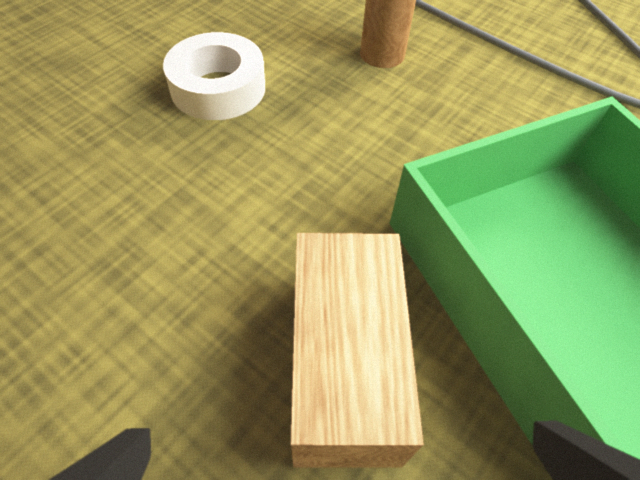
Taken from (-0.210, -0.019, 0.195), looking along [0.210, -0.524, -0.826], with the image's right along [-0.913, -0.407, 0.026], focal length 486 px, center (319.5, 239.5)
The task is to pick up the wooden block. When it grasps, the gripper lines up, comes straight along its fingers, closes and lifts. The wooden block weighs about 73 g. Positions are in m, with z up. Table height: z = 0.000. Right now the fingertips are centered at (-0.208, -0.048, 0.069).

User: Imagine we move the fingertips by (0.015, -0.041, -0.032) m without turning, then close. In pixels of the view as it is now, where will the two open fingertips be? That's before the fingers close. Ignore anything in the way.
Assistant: (207, 329) and (475, 326)

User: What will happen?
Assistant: It's held firmly, and lifts cleanly.

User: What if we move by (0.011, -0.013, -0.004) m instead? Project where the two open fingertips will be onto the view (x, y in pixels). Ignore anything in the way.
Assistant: (150, 379) and (496, 374)

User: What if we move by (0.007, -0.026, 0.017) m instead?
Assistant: (170, 309) and (549, 306)

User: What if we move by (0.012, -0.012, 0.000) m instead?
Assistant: (137, 377) and (494, 372)

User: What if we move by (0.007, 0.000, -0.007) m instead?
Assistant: (134, 435) and (495, 429)
